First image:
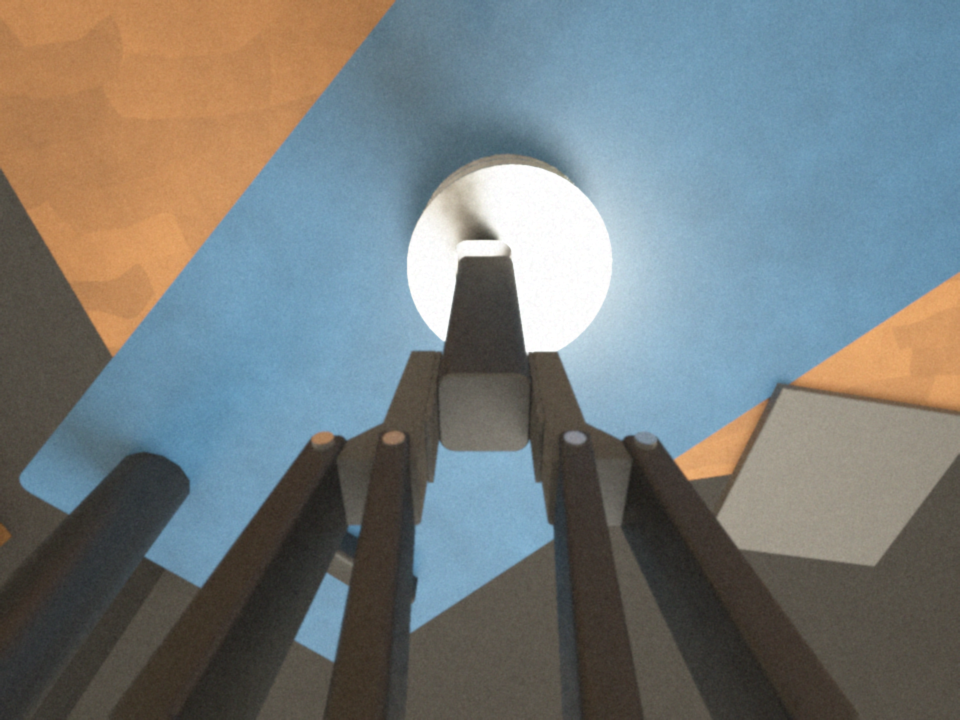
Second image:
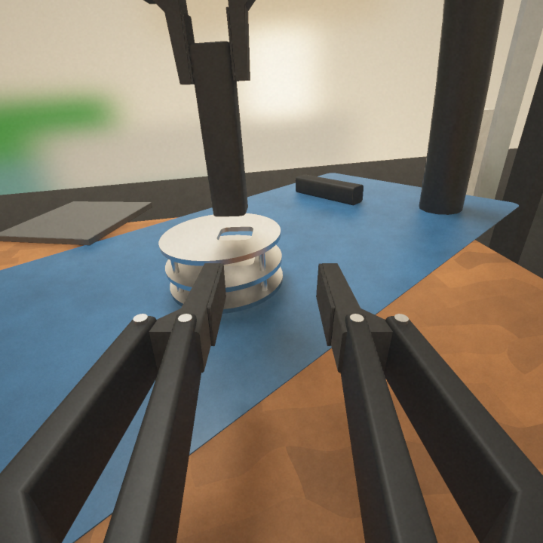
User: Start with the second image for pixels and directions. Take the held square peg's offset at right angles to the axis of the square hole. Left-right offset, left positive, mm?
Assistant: 1.2 mm
